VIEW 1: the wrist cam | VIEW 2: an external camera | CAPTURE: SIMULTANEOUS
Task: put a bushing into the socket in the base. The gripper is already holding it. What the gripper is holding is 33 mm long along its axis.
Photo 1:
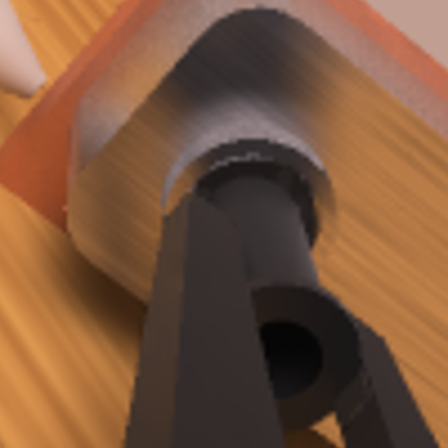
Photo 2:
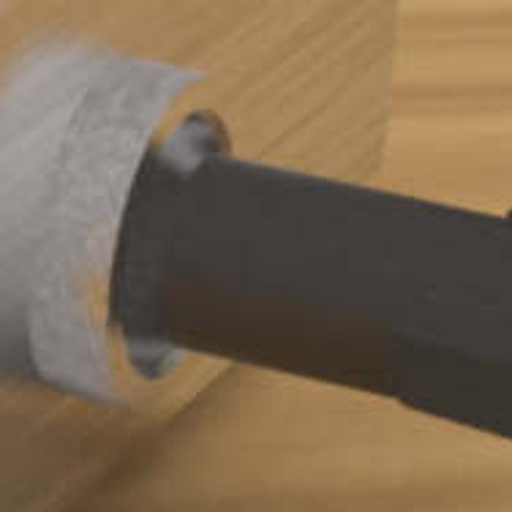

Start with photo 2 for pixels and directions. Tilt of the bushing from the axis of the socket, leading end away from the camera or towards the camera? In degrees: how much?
0 deg
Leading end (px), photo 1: x=249, y=223
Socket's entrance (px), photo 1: x=250, y=221
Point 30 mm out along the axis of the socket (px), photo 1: x=277, y=341
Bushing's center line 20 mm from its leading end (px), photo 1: x=266, y=300
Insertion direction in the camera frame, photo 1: [-0.04, -0.31, 0.95]
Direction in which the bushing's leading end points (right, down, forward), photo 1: [-0.04, -0.31, 0.95]
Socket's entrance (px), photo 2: x=179, y=245
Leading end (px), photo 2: x=197, y=251
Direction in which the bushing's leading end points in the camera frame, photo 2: [-0.91, -0.25, 0.33]
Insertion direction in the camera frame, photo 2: [-0.91, -0.25, 0.33]
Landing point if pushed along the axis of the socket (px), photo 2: x=176, y=246
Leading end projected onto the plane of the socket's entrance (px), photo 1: x=248, y=219
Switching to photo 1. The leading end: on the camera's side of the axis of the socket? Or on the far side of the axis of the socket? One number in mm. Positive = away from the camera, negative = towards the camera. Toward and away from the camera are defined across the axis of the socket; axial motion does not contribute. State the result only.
0
